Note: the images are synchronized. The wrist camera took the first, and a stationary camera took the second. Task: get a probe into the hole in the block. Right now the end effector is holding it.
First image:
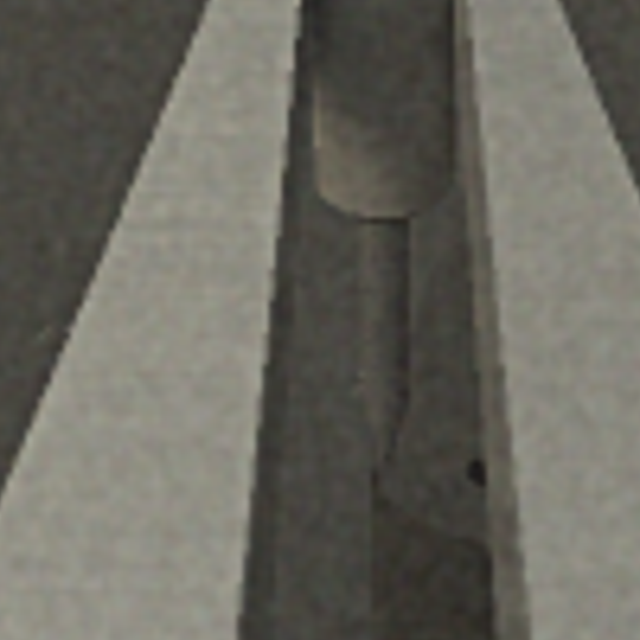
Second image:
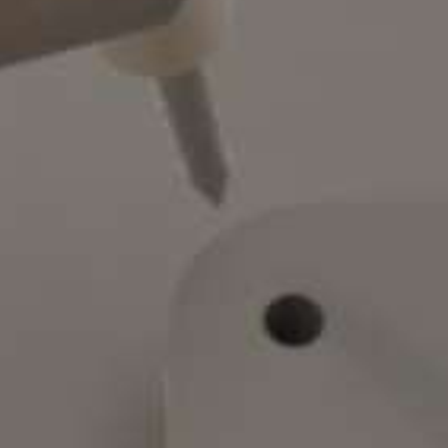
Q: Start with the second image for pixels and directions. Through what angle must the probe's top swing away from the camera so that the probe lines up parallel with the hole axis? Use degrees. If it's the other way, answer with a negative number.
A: 2
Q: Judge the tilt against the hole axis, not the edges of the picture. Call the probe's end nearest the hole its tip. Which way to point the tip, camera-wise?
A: Toward the camera.
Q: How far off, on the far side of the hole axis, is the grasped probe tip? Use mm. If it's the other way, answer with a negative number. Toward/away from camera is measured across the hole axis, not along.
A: 7.8
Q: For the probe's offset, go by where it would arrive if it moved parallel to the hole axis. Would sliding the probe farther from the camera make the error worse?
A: Yes
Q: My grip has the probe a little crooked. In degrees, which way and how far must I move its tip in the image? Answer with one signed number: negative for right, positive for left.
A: 10°
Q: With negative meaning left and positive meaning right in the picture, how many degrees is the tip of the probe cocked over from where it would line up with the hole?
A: 10°
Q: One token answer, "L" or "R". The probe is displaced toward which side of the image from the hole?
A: L
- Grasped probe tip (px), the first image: (386, 457)
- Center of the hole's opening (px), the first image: (494, 472)
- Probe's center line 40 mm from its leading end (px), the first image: (384, 38)
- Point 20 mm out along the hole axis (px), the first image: (497, 253)
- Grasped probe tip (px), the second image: (217, 204)
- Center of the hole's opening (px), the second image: (293, 320)
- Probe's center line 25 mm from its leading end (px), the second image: (166, 34)
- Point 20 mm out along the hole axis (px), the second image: (302, 183)
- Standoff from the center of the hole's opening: 3.9 mm
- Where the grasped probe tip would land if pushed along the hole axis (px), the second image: (216, 230)
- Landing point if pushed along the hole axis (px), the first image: (386, 500)
